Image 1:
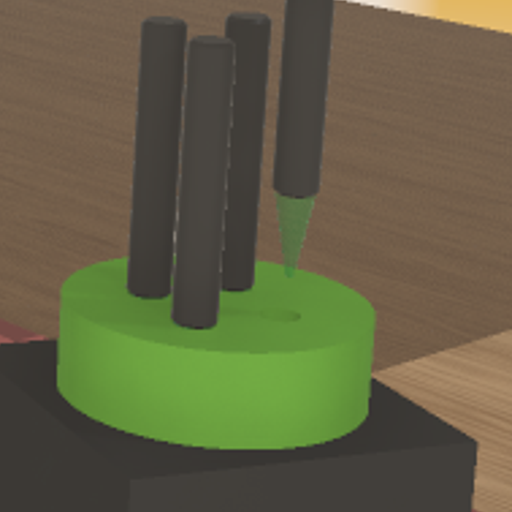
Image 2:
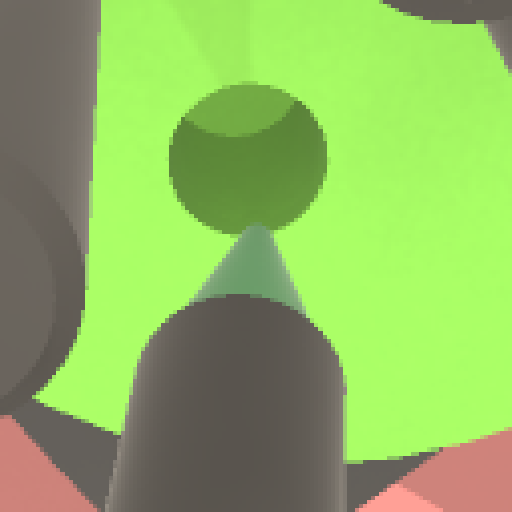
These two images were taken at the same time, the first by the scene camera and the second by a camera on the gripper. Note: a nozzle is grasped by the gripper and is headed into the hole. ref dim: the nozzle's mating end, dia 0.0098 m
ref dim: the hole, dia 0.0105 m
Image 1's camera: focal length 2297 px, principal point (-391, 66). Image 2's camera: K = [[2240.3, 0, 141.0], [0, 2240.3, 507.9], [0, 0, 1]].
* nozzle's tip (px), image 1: (289, 275)
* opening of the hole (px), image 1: (279, 315)
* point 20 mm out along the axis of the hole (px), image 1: (284, 237)
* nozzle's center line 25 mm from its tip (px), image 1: (296, 180)
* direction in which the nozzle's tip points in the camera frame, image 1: [0.02, 0.95, 0.31]
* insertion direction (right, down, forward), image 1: [0.00, 0.97, 0.22]
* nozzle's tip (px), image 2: (257, 238)
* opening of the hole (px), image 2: (247, 160)
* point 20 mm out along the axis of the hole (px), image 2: (263, 268)
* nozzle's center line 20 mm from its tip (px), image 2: (242, 369)
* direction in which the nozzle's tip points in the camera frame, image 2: [0.09, -0.46, 0.88]
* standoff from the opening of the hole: 10.3 mm
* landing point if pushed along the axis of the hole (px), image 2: (249, 185)
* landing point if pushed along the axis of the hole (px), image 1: (286, 315)

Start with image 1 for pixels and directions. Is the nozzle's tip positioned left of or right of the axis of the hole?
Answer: right

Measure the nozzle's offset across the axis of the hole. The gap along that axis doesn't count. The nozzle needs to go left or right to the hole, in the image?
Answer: Left

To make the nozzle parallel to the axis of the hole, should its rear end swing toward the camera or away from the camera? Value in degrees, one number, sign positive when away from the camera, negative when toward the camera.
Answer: 5

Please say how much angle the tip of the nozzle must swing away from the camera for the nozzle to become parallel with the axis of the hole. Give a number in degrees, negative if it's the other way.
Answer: -5

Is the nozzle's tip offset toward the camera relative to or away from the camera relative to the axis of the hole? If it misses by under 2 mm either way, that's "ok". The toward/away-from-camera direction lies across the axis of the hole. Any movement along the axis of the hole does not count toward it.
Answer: ok
